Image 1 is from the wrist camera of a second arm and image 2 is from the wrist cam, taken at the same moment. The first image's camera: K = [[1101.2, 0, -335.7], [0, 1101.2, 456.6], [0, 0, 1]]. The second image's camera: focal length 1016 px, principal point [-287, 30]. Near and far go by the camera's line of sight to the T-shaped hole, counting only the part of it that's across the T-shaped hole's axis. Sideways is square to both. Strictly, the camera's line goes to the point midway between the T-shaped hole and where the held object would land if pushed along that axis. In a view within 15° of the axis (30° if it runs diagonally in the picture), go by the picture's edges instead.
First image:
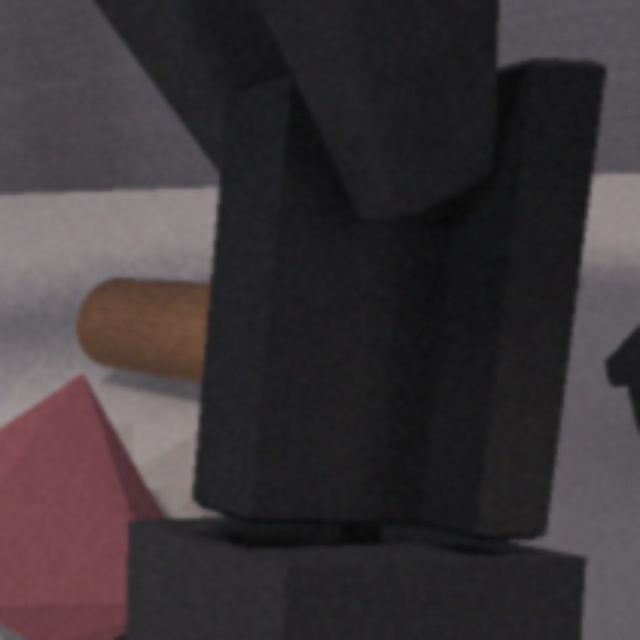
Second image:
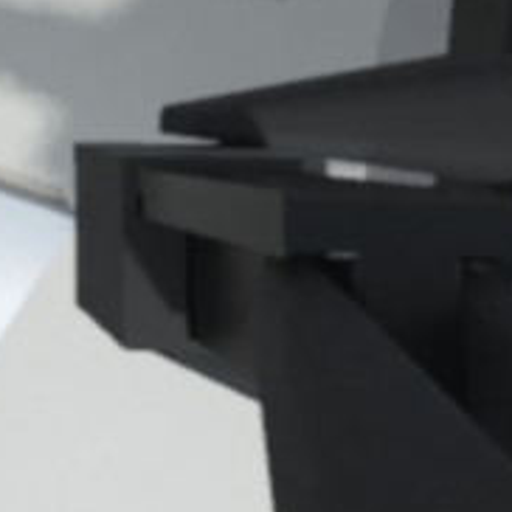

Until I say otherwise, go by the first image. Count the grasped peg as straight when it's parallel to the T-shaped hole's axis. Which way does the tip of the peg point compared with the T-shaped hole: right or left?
Left
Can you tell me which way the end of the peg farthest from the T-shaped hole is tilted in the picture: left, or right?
Right
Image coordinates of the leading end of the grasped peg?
[332, 517]
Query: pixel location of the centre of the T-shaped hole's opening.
[330, 536]
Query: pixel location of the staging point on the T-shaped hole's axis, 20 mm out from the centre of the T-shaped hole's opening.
[340, 289]
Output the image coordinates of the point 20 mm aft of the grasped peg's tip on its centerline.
[358, 269]
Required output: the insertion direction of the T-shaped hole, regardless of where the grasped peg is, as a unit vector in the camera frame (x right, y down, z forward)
[0.02, 1.00, 0.09]
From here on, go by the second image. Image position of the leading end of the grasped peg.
[229, 256]
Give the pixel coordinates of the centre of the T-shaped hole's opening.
[224, 255]
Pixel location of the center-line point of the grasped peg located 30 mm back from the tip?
[381, 305]
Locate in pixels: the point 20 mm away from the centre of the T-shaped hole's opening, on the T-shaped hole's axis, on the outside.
[305, 292]
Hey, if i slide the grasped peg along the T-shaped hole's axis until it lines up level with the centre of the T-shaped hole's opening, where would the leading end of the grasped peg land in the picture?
[224, 254]
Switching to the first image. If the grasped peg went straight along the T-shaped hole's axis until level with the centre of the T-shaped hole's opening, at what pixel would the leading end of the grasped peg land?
[331, 536]
